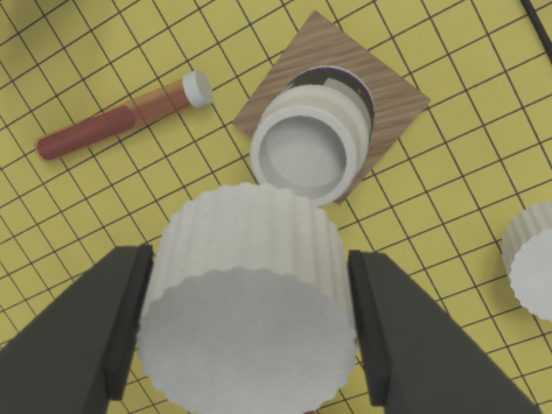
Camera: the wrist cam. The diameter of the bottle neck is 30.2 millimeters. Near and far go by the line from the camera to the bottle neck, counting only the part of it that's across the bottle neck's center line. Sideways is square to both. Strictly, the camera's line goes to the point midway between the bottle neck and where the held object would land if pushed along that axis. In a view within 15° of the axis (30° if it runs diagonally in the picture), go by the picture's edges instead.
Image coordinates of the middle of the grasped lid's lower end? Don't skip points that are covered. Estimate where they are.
[251, 261]
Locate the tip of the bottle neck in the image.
[301, 158]
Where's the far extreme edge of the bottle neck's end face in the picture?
[279, 200]
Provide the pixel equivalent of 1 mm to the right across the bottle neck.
3.6
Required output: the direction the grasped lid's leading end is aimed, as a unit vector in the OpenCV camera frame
[0.02, -0.51, 0.86]
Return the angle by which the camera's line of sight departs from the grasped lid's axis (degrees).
39
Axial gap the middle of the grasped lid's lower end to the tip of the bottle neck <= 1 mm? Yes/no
no
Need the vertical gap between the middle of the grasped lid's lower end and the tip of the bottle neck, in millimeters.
60.3
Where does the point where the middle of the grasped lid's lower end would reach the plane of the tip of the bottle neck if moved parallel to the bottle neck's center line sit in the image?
[301, 166]
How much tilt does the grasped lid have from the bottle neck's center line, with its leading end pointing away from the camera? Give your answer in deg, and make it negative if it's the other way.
-7
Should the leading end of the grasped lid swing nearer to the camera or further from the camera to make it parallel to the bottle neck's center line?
further
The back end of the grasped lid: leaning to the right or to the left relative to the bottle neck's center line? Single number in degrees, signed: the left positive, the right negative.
-15
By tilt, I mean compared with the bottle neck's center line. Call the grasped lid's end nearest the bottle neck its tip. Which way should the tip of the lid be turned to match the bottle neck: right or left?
Right
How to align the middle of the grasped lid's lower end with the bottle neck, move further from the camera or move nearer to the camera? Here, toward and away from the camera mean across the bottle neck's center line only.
nearer
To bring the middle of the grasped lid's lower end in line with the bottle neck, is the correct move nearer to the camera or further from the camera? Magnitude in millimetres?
2.0 mm nearer
